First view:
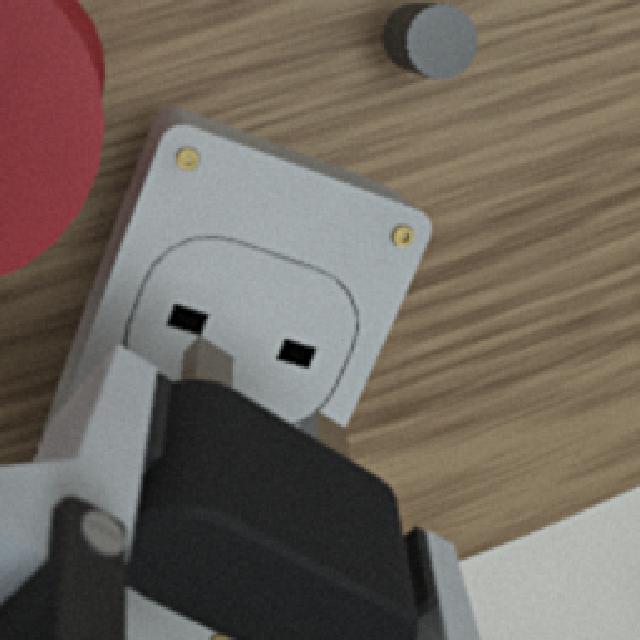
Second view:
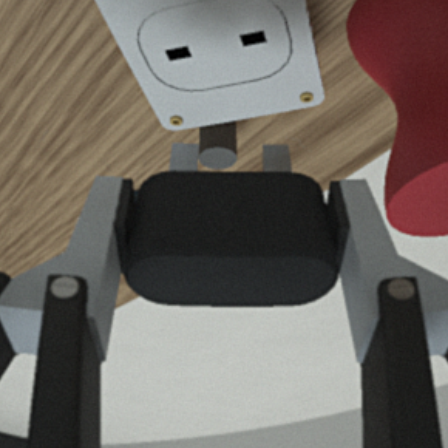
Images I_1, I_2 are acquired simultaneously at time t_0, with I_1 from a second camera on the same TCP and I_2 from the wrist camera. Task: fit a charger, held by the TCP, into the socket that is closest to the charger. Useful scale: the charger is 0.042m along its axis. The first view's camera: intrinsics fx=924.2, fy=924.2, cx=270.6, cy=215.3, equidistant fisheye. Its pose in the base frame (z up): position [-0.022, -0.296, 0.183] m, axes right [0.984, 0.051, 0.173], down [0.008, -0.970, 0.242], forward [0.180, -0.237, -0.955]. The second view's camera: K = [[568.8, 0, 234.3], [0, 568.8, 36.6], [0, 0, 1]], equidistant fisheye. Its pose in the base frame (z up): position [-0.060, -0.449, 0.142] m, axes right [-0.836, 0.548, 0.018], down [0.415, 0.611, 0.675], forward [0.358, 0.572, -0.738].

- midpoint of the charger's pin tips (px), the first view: (267, 390)
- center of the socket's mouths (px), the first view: (243, 337)
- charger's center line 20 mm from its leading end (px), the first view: (268, 480)
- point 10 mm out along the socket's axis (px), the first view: (251, 357)
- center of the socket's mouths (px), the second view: (215, 46)
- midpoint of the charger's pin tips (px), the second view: (230, 149)
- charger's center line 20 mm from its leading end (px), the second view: (230, 205)
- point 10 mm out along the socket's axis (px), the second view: (215, 71)
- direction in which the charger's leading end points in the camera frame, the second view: [-0.01, -0.45, 0.89]
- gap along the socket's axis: 34 mm
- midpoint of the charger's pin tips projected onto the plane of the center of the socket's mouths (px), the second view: (228, 54)
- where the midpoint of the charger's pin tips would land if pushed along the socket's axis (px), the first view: (236, 313)

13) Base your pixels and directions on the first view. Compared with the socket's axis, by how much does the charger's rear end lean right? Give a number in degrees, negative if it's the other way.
-13

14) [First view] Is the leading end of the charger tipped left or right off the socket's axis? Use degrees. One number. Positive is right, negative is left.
13

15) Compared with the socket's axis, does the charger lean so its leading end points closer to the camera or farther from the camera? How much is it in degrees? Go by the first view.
9° closer

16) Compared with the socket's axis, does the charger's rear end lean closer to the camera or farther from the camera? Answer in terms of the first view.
farther

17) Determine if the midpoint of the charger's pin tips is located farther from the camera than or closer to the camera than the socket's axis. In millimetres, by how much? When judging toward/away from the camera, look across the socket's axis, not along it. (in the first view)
5 mm closer

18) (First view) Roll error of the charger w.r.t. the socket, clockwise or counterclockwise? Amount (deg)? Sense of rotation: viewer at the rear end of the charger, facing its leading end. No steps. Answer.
16° clockwise

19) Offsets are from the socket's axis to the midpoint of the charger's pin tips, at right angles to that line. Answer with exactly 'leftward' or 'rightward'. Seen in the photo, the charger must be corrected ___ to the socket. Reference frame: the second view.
leftward
